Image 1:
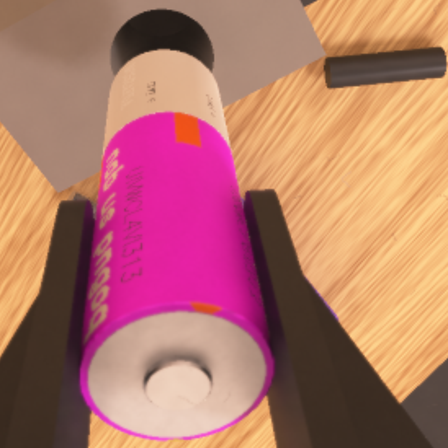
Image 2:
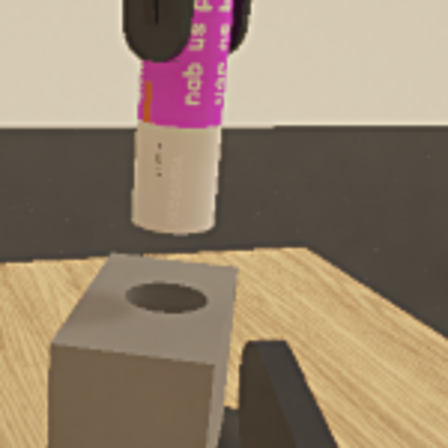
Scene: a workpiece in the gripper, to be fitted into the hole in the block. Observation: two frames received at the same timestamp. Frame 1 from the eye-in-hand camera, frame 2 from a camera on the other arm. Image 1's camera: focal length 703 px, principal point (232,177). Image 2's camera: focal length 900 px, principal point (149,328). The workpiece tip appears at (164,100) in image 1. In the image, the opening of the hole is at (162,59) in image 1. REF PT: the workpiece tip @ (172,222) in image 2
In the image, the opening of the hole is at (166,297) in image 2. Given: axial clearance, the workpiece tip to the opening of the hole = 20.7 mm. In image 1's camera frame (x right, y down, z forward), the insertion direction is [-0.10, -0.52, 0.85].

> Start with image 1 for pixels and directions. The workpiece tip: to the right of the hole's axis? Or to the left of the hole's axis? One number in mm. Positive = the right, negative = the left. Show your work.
Tip at (164,100), hole at (162,59)
Gap along the axis ≈ 20.7 mm
Pushed straight in, it lands at (162,59)
Its miss has a component of 0.3 px to the right
Scale that way ≈ 4.65 px/mm
Offset = 0.3 / 4.65 = 0.1 mm
Answer: +0.1

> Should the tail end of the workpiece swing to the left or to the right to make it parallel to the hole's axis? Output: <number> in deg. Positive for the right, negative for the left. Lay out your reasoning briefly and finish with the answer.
Tip at (164,100)
50 mm back along its center line: (172,262)
If it were straight, that would be at (173,263)
The difference has a component of 1.0 px to the left
At about 7.68 px/mm, that's 1.0 / 7.68 = 0.1 mm
Its tail end leans asin(0.1 / 50) = 0° that way
Answer: 0
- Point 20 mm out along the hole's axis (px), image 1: (164,98)
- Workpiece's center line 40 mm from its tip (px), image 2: (183,62)
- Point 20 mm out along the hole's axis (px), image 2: (171,225)
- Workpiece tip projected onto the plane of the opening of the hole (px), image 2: (166,297)
